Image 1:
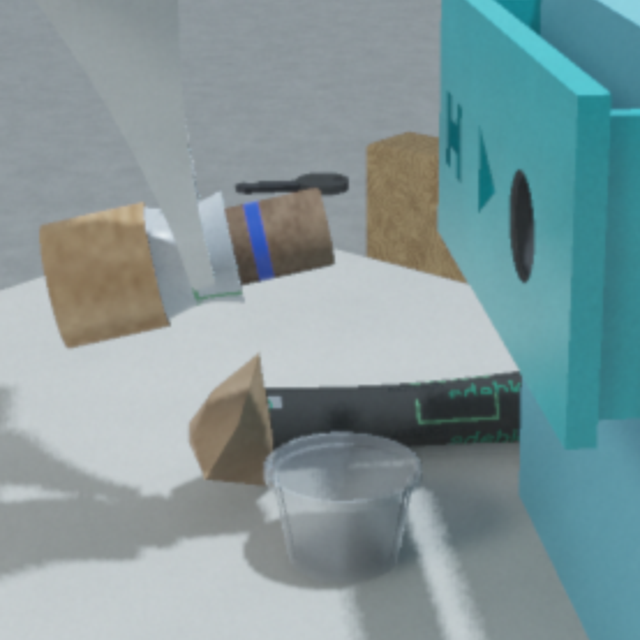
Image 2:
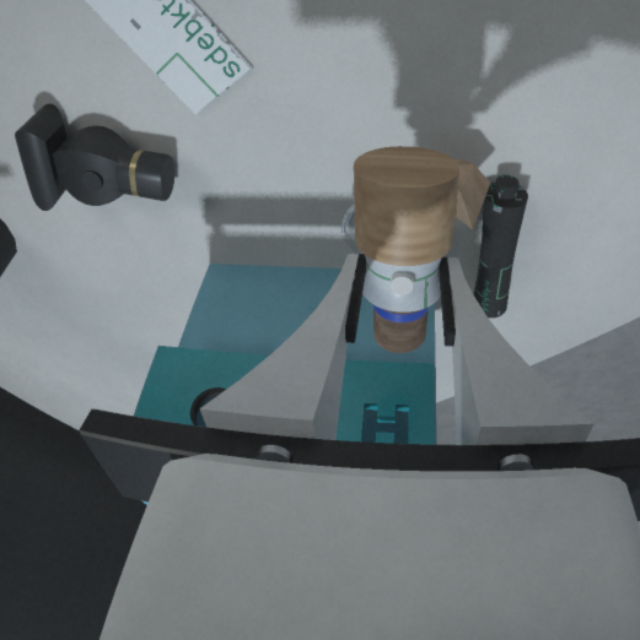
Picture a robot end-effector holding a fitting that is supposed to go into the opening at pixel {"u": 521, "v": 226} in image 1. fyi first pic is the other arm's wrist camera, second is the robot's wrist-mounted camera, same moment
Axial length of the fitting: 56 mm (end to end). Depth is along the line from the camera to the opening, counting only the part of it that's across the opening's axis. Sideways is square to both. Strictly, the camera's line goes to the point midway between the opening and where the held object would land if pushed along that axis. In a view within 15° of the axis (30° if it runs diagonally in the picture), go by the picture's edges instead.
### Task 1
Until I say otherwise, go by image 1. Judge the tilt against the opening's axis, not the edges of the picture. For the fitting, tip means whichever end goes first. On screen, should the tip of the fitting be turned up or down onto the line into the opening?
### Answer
down

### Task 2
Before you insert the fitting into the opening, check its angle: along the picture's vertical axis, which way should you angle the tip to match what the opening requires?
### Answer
Down

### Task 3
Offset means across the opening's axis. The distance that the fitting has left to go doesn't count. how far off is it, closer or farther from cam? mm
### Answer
farther, 64.9 mm

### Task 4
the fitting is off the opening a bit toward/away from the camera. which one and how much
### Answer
away, 64.9 mm

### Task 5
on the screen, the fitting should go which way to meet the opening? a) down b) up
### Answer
a

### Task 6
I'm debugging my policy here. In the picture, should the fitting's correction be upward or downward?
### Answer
Downward

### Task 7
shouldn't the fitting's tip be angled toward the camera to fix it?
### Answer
no
